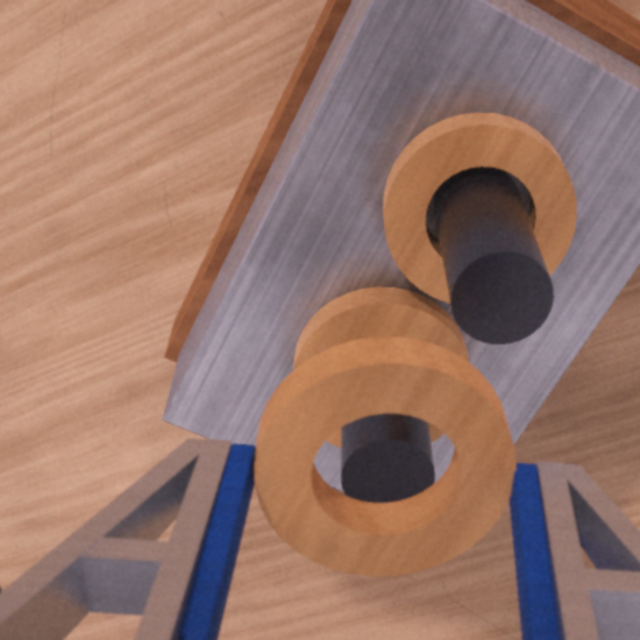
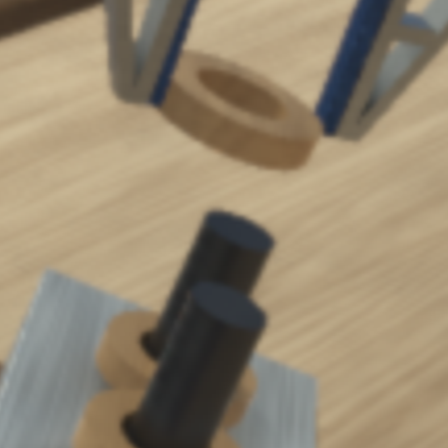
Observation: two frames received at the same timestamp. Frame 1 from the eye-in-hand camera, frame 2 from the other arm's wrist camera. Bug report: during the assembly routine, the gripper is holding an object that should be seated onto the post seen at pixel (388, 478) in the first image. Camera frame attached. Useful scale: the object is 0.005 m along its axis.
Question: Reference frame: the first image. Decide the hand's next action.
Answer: Shift the object 17 mm farther from the camera. Then push it straight on.
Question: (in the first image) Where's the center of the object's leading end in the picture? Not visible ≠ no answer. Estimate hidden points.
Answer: [383, 445]
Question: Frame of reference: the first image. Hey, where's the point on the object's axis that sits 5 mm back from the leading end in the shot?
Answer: [386, 475]
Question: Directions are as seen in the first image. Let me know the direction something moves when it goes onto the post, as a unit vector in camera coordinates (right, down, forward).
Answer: [-0.07, -0.53, 0.84]
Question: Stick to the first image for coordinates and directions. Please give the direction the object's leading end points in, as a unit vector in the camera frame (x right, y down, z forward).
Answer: [-0.10, -0.54, 0.84]
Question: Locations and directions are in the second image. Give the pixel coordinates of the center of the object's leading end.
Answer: [227, 125]
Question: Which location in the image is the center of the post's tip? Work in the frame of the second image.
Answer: [230, 305]
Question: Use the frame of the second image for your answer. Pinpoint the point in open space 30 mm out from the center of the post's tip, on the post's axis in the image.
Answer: [319, 112]
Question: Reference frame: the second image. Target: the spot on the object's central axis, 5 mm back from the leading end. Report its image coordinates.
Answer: [242, 94]
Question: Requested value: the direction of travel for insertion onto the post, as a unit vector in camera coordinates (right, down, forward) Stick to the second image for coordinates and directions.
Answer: [-0.38, 0.88, 0.29]
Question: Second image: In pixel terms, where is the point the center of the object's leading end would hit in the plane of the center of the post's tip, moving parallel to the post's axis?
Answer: [177, 238]
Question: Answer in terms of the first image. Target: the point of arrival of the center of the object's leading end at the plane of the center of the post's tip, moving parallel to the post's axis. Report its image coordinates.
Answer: [378, 352]
